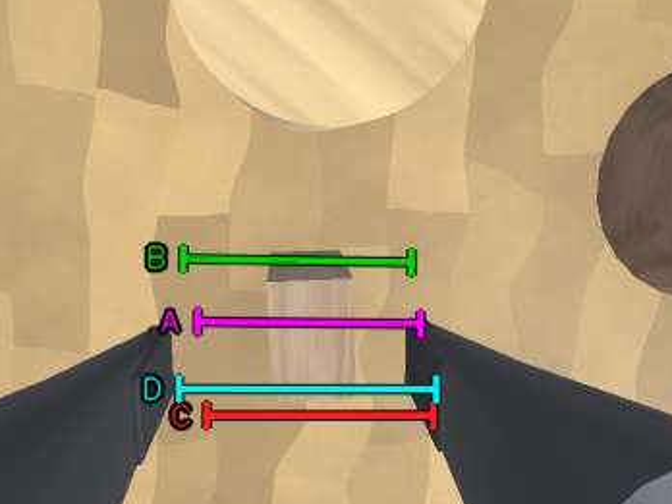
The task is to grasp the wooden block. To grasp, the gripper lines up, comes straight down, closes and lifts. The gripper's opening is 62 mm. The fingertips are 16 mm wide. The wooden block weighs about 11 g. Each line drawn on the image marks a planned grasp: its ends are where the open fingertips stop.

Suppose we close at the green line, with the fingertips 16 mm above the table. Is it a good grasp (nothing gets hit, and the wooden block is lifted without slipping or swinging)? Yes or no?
Yes
